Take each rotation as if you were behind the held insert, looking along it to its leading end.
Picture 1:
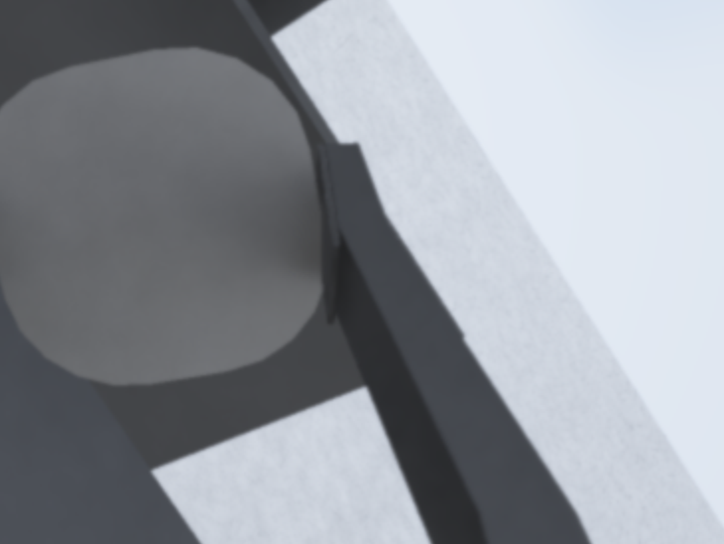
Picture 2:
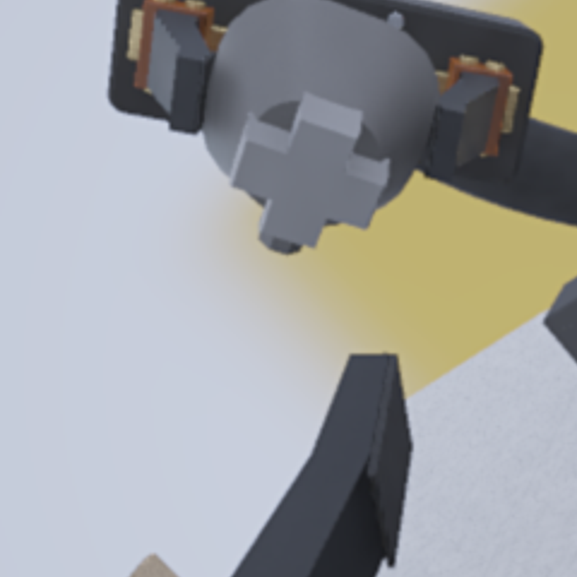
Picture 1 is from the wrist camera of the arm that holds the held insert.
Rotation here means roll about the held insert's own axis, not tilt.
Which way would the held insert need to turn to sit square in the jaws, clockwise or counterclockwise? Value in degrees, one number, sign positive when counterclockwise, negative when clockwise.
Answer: -9.5
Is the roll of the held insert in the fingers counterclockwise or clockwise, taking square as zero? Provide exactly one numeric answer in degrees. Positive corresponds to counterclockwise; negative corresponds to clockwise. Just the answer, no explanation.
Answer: 9.5
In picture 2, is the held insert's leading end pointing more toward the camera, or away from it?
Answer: Toward
